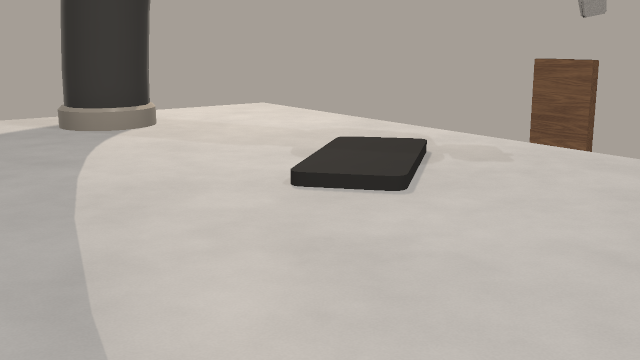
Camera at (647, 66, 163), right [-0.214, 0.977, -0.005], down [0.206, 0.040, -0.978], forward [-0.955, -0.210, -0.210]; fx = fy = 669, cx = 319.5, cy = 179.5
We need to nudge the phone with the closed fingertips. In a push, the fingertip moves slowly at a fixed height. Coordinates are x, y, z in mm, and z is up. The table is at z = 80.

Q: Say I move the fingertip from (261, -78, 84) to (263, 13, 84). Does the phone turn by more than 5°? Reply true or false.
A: true
